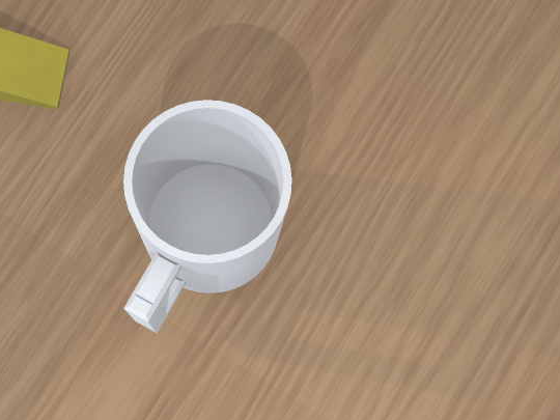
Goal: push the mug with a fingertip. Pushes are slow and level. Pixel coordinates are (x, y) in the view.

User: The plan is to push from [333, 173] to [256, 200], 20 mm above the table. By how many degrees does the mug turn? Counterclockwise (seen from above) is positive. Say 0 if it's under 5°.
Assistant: 0
